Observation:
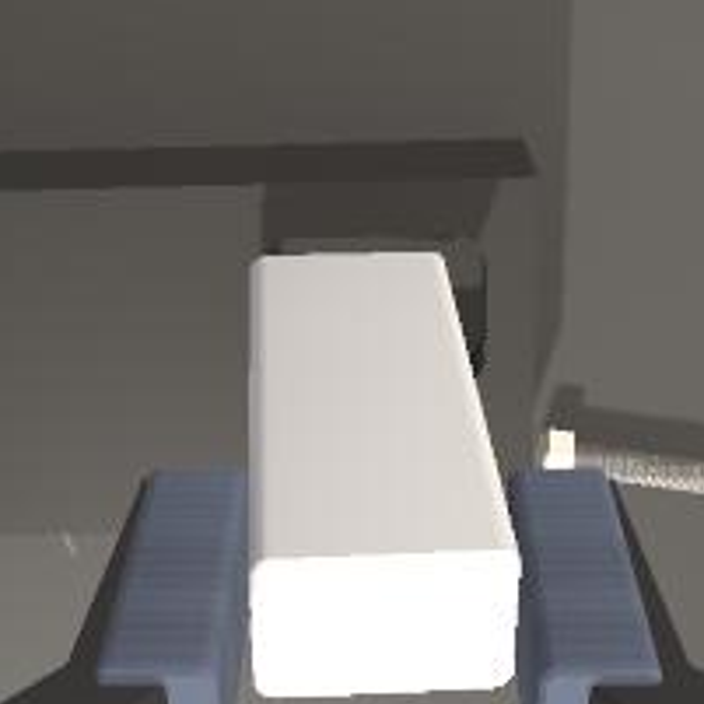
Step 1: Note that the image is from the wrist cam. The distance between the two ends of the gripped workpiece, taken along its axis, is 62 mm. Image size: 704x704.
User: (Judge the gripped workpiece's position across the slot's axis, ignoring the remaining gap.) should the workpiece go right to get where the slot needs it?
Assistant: yes
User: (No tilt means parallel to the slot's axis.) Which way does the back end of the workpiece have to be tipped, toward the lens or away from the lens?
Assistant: Toward the lens
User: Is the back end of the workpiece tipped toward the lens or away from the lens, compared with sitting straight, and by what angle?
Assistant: Away from the lens, 7°
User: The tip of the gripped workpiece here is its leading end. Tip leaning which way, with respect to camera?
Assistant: Toward the camera.
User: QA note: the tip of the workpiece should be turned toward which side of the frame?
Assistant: Right
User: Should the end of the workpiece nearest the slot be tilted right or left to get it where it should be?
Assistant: right
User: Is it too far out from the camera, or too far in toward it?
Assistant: Too far in toward the camera, 2 mm.
